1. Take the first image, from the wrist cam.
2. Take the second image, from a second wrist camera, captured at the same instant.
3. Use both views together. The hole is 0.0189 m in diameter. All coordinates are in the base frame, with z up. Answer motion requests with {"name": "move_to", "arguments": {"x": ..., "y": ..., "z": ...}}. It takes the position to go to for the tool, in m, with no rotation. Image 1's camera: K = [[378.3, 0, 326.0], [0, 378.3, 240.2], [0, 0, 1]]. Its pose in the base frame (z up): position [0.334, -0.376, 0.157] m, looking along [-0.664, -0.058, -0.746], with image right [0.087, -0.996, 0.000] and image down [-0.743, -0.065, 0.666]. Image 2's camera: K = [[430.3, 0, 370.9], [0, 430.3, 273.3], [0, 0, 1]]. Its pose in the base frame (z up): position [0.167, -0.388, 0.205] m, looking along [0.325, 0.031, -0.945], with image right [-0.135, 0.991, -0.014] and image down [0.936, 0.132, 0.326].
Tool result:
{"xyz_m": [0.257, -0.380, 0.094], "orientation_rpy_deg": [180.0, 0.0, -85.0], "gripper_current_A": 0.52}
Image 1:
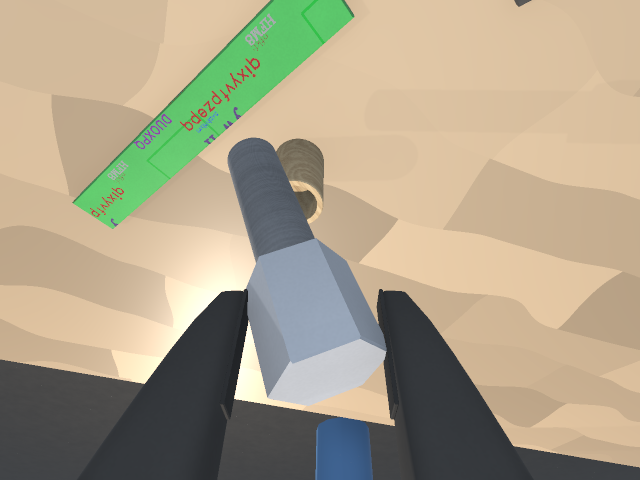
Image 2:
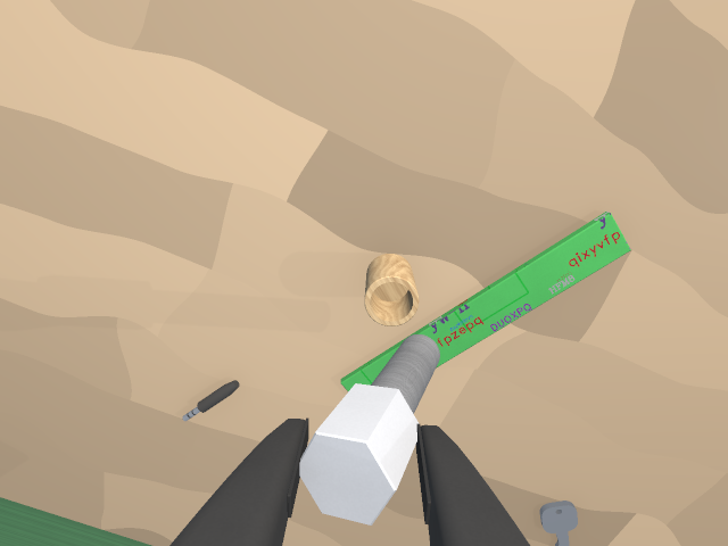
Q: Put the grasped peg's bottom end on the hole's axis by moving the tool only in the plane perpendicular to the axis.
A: {"name": "move_to", "arguments": {"x": 0.235, "y": -0.396, "z": 0.094}}
